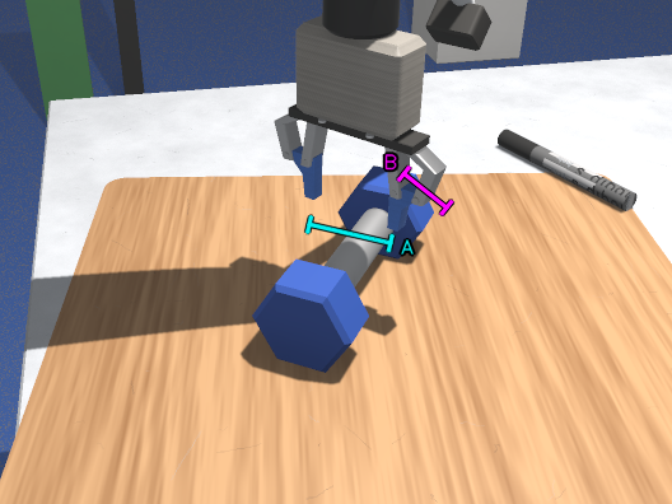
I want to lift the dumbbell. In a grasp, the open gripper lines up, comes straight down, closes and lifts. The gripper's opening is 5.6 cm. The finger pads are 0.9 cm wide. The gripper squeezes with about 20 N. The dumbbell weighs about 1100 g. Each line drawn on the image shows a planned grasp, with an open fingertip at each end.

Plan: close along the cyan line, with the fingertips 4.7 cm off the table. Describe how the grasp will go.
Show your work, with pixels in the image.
Open fingertips: [309, 224] and [390, 243]
Way in: clear.
Between the pads: nothing. They close 0.7 cm short of it.
Answer: The fingers miss it, and close on air.
